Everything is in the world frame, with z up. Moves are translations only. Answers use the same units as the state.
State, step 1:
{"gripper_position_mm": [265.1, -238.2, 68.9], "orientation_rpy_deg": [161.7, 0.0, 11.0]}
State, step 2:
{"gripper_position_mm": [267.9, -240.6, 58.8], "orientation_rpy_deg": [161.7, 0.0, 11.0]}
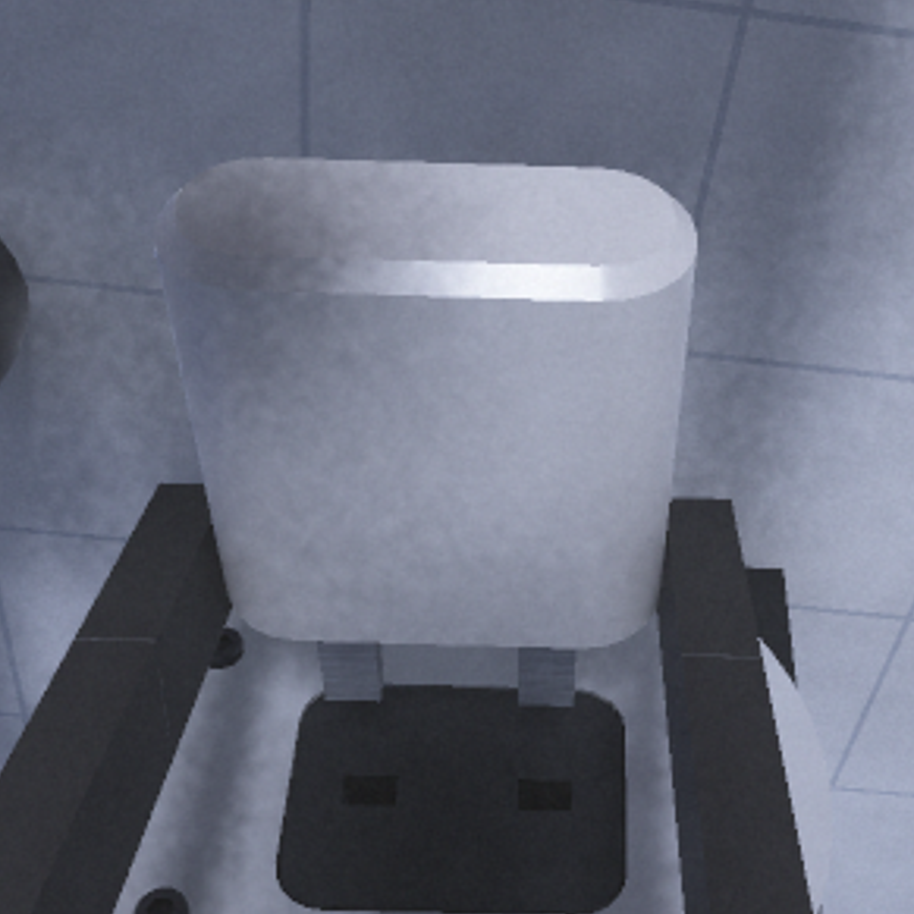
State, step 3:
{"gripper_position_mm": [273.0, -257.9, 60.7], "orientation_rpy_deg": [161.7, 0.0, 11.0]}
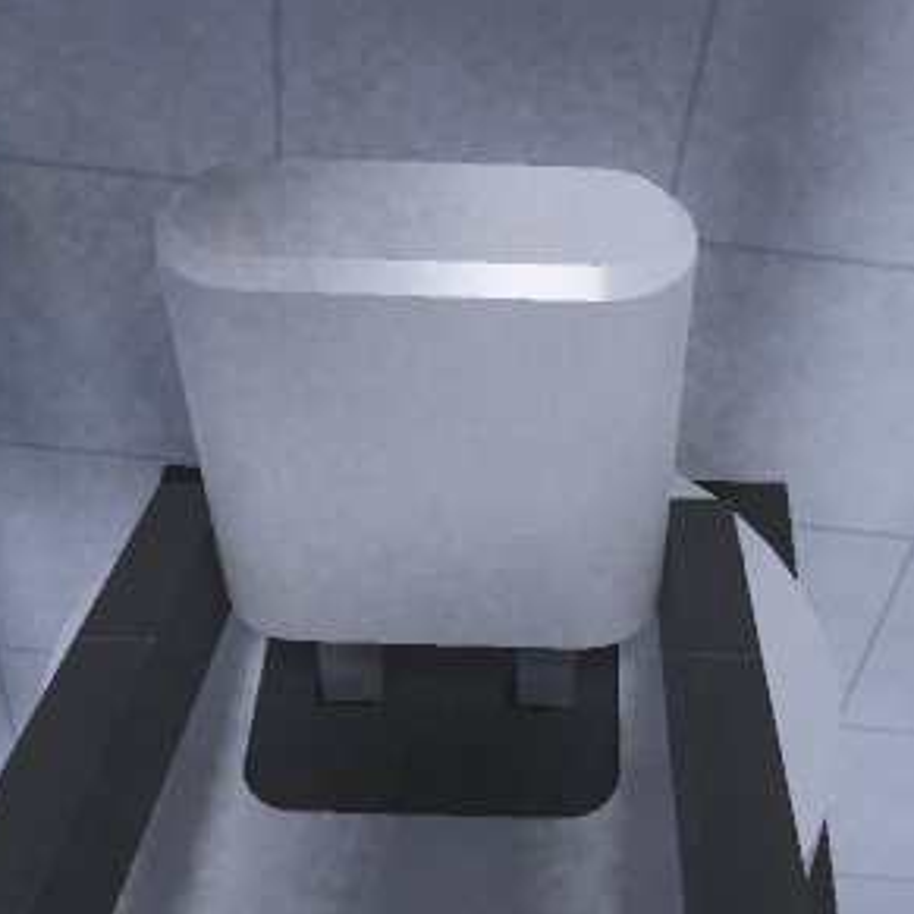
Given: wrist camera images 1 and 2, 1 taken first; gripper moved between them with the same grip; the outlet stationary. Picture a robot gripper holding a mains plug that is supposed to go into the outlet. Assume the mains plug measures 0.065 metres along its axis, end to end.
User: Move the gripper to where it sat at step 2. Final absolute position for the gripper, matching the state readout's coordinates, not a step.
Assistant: [267.9, -240.6, 58.8]
